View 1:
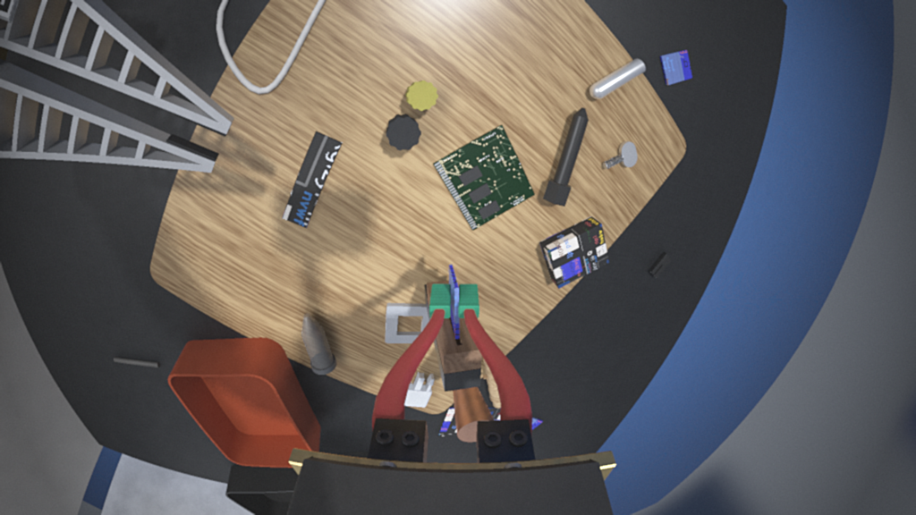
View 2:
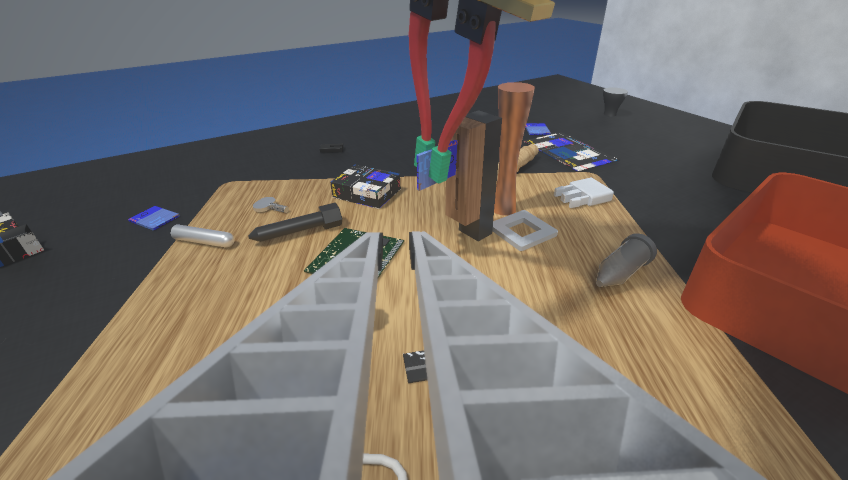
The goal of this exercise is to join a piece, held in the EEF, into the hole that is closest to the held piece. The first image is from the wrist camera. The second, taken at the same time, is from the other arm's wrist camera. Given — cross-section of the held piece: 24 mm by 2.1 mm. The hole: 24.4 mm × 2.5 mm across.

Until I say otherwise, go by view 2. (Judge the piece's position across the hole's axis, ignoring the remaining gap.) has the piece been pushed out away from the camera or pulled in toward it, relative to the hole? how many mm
pushed out away from the camera, 1.7 mm
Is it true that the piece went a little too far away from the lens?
Yes
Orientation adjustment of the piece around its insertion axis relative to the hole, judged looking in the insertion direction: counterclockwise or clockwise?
counterclockwise
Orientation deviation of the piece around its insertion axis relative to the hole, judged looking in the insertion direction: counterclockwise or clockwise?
clockwise
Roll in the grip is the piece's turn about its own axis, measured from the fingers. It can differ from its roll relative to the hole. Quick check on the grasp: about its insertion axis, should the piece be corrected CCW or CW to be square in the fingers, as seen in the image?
CW
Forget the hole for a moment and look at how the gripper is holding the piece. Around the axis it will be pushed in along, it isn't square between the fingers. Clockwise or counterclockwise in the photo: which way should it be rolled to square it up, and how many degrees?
clockwise, 8 degrees
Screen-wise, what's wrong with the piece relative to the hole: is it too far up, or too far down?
It's too far down on the screen.
